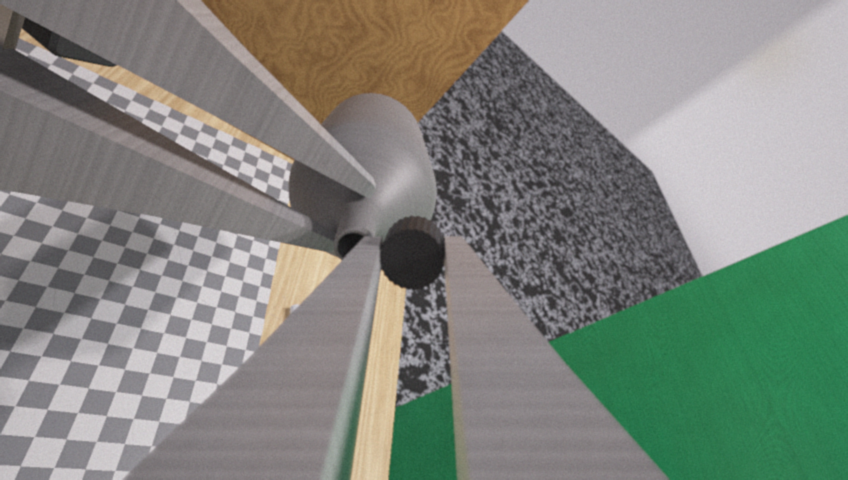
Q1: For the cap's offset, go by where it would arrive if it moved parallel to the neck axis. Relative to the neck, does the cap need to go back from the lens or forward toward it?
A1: Back from the lens, 2 mm.

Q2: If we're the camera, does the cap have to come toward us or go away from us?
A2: away from us

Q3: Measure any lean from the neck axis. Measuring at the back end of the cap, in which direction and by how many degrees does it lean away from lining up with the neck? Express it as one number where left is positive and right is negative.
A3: +7°

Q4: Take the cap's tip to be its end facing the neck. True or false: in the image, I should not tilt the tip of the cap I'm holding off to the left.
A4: False

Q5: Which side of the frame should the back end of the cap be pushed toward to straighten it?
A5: Right

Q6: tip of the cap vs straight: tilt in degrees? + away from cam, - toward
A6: +6°

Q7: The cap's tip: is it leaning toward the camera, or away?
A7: away

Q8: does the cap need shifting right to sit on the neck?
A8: no
